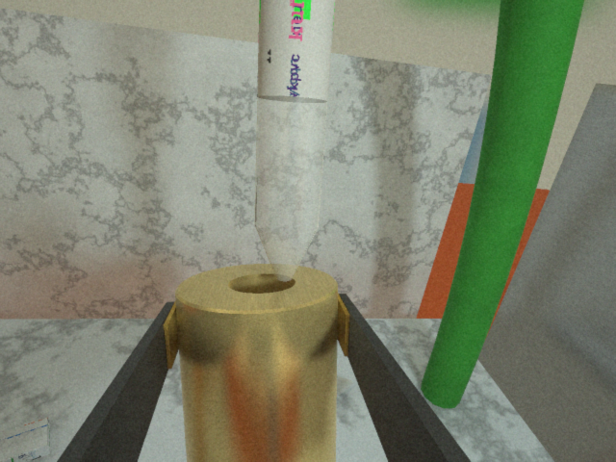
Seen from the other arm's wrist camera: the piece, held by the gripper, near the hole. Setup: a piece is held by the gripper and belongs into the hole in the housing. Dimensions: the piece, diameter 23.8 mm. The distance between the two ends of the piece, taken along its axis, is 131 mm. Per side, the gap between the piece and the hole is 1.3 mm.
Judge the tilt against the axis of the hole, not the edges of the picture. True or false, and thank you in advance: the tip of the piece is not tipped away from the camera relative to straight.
False

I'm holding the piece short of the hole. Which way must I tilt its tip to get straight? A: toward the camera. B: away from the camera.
A

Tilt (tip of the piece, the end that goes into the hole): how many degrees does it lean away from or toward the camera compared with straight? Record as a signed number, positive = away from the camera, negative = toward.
6°

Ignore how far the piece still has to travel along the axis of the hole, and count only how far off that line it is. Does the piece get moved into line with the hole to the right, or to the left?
left

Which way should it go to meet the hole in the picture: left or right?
Left

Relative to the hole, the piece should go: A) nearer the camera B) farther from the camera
B

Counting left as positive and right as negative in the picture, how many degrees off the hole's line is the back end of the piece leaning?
-3°
